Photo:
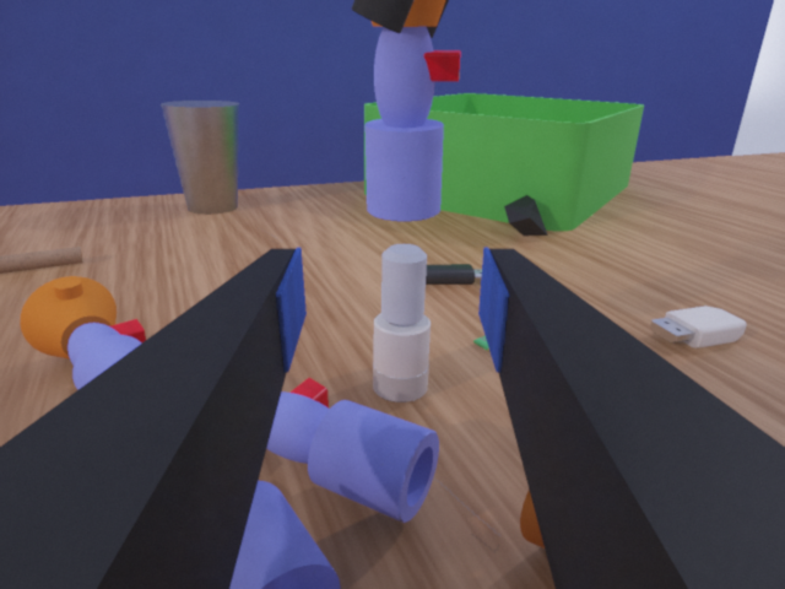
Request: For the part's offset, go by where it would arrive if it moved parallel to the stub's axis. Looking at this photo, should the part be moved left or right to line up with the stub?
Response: It should be moved right.
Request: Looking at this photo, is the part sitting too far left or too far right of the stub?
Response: It's sitting too far left.
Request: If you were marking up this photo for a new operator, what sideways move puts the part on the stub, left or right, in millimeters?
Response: Right, 0.7 mm
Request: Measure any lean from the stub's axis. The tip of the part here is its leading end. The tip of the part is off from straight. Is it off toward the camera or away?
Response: away
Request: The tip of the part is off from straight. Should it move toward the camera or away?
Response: toward
